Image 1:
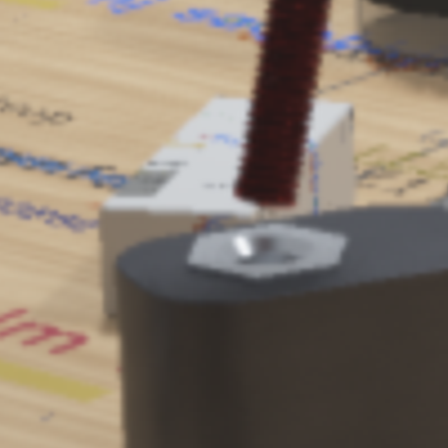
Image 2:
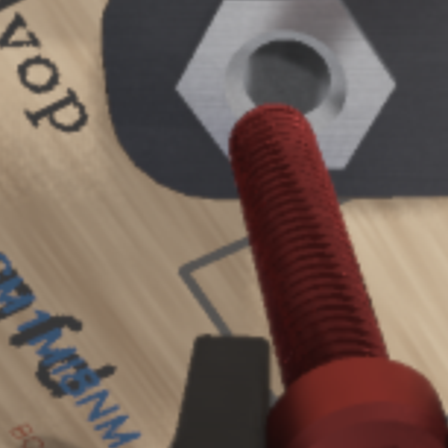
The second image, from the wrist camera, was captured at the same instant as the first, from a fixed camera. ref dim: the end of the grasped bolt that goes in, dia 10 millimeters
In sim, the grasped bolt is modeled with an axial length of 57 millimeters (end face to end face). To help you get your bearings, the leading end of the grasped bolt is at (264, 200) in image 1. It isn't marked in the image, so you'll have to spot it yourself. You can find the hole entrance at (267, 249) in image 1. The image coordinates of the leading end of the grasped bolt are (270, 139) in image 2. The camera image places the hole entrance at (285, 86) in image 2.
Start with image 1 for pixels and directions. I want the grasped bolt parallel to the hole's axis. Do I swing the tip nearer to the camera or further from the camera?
Further
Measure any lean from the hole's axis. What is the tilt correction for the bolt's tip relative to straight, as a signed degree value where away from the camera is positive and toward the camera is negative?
+4°
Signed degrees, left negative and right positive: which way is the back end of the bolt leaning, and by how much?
+12°
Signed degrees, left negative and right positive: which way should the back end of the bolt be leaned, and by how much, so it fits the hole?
-12°
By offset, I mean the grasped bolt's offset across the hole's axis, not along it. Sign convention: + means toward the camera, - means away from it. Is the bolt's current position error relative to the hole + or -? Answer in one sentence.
The error is +.
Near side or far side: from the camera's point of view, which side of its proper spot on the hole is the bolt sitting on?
Near side
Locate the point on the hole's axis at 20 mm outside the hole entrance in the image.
(262, 119)
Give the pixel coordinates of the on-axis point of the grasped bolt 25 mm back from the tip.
(294, 34)
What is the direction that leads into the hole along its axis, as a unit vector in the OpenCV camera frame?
[0.04, 0.94, 0.33]
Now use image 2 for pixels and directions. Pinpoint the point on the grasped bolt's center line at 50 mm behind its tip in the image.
(353, 430)
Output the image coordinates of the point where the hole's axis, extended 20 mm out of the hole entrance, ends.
(272, 173)
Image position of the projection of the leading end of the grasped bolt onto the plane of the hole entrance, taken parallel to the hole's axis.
(276, 104)
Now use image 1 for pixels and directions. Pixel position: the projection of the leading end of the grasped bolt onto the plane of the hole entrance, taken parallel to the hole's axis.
(266, 255)
